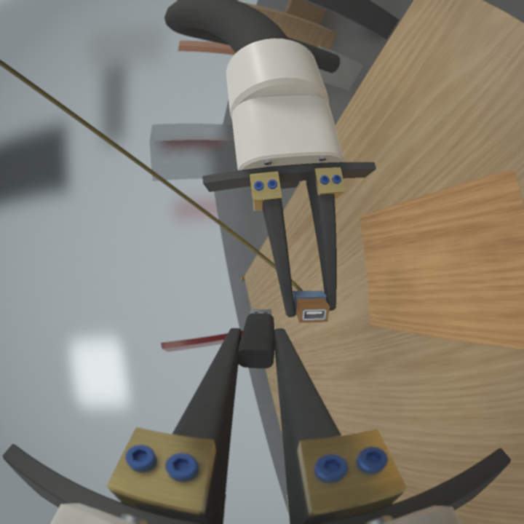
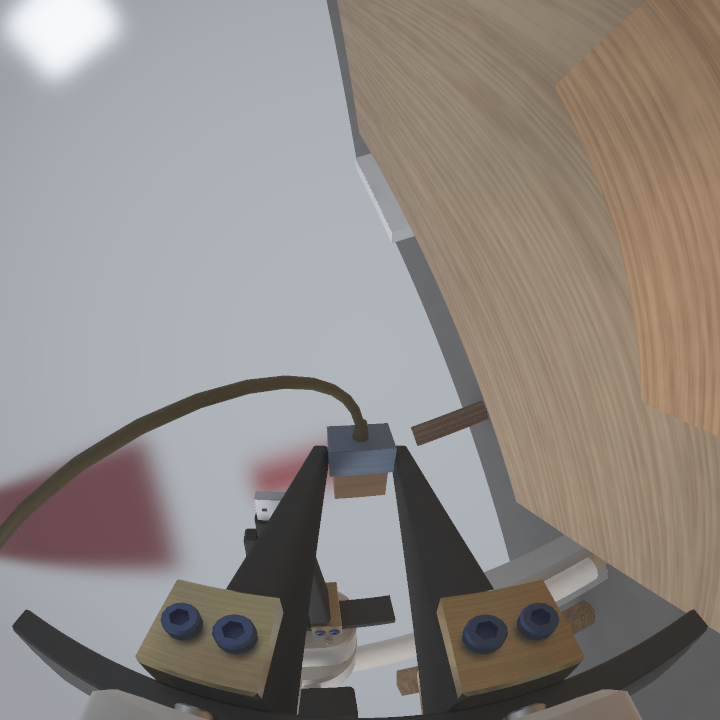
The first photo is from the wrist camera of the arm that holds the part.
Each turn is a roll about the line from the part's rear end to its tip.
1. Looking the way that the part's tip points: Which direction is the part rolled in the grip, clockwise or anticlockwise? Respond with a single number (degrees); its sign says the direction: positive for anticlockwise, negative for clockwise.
0
